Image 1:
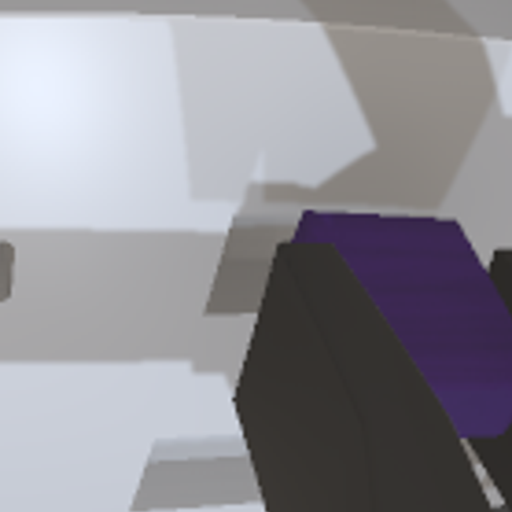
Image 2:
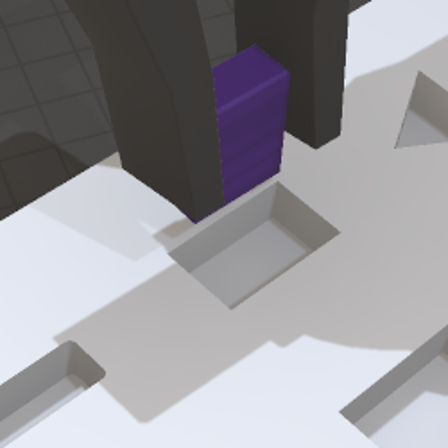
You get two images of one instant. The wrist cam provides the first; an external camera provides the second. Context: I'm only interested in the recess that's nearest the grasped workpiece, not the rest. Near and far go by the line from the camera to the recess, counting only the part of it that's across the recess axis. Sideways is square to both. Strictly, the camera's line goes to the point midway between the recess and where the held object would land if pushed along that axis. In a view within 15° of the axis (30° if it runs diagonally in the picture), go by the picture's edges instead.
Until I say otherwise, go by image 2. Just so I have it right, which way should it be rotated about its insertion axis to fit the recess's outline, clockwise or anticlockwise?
Anticlockwise
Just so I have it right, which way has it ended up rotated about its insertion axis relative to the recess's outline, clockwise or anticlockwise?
Clockwise
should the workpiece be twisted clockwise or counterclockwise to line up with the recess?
counterclockwise
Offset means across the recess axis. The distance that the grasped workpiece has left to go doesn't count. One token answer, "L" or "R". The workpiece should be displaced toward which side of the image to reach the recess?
R
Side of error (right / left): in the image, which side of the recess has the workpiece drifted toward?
Left
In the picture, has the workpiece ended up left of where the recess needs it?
Yes
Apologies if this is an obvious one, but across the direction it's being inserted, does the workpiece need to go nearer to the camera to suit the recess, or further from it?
nearer
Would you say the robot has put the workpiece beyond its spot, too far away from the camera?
Yes
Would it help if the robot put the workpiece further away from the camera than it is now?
No
